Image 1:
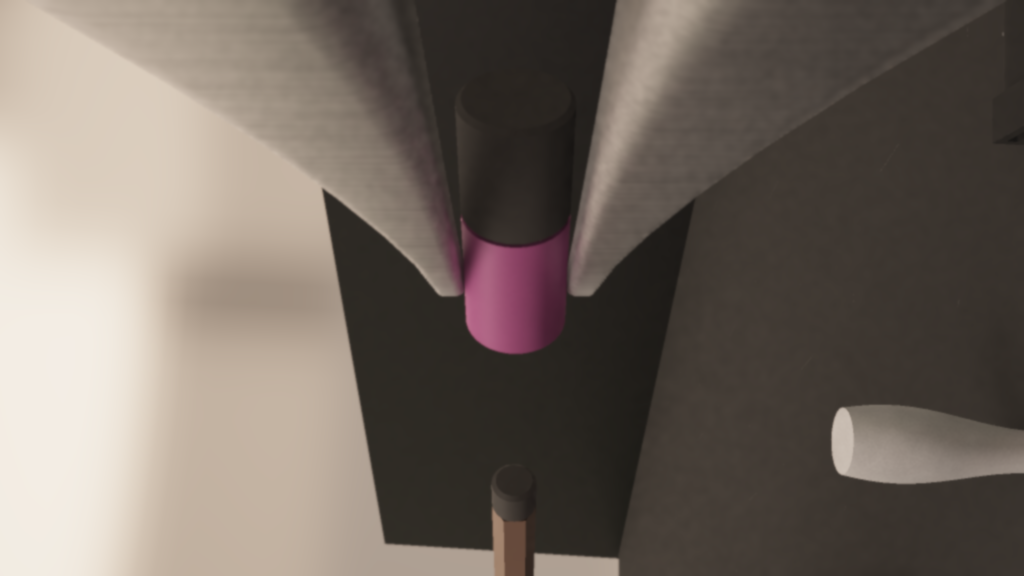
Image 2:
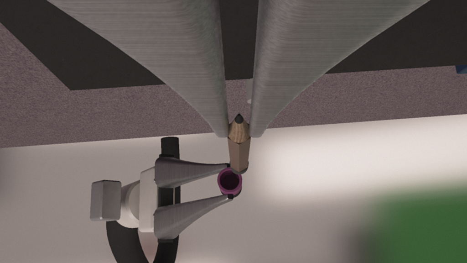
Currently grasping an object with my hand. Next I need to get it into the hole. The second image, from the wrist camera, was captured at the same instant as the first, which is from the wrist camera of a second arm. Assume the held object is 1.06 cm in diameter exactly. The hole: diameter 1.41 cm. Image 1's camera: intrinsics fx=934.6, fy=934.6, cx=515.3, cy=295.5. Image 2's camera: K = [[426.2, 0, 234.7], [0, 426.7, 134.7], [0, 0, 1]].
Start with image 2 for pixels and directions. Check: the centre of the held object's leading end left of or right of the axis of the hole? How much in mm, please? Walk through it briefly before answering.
Leading end at [239, 165], hole at [229, 179]
Gap along the axis ≈ 61.8 mm
Pushed straight in, it lands at [239, 180]
Its miss has a component of 9.4 px right
Scale that way ≈ 1.4 px/mm
Offset = 9.4 / 1.4 = 6.7 mm
Answer: 6.7 mm right

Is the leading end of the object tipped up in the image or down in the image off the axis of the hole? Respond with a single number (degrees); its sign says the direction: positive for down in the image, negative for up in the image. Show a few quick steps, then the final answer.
Leading end at [239, 165]
50 mm back along its center line: [239, 147]
If it were straight, that would be at [239, 147]
The difference has a component of 0.0 px down in the image
At about 2.13 px/mm, that's 0.0 / 2.13 = 0.0 mm
Its rear end leans asin(0.0 / 50) = 0° that way
Answer: 0

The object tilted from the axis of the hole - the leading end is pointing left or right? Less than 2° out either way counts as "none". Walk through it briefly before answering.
Leading end at [239, 165]
50 mm back along its center line: [239, 147]
If it were straight, that would be at [239, 147]
The difference has a component of 0.0 px left
At about 2.18 px/mm, that's 0.0 / 2.18 = 0.0 mm
Its rear end leans asin(0.0 / 50) = 0° that way
Answer: none

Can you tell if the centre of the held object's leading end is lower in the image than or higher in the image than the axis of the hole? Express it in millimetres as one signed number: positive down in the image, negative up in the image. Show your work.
Leading end at [239, 165], hole at [229, 179]
Gap along the axis ≈ 61.8 mm
Pushed straight in, it lands at [239, 180]
Its miss has a component of 0.3 px down in the image
Scale that way ≈ 1.4 px/mm
Offset = 0.3 / 1.4 = 0.2 mm
Answer: 0.2

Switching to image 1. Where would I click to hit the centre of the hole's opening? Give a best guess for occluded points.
[515, 316]

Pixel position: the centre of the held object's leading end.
[514, 480]

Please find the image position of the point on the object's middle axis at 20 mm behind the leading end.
[514, 526]

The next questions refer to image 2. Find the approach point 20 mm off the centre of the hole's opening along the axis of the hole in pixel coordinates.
[229, 175]

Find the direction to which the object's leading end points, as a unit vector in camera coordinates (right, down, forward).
[0.01, 0.24, 0.97]

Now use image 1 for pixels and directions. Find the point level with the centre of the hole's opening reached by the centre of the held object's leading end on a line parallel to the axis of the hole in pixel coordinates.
[513, 291]
